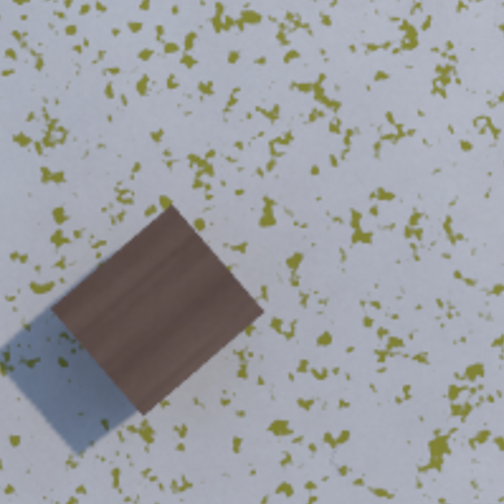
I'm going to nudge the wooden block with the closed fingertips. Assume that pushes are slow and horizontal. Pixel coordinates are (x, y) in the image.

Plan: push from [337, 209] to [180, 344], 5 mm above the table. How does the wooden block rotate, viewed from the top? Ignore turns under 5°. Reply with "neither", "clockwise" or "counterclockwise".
clockwise
